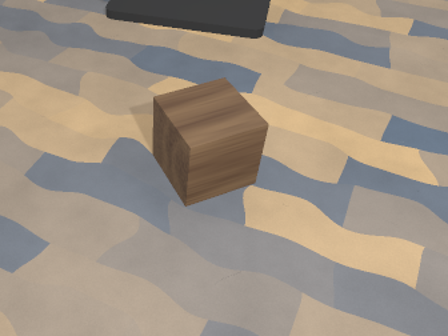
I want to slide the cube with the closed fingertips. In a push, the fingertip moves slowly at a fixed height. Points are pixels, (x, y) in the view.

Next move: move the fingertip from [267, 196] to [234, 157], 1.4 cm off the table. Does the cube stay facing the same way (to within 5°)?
No.
